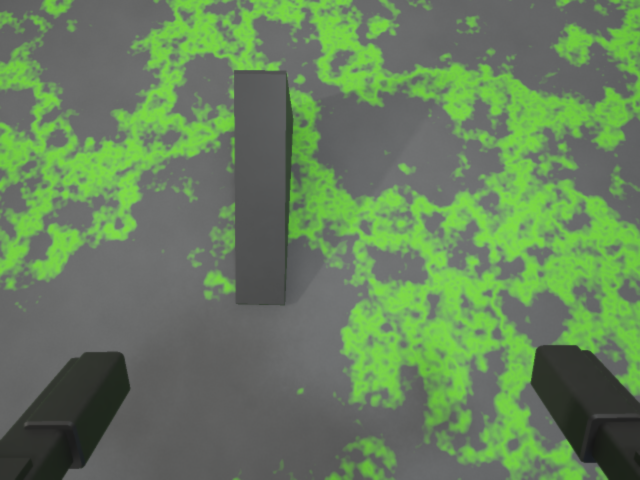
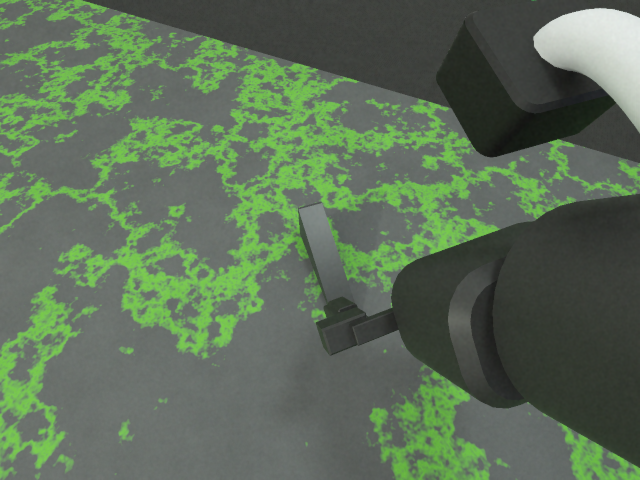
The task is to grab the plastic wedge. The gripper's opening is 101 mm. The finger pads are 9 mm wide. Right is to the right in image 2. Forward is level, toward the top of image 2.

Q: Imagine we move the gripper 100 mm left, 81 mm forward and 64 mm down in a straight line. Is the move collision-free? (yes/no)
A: yes
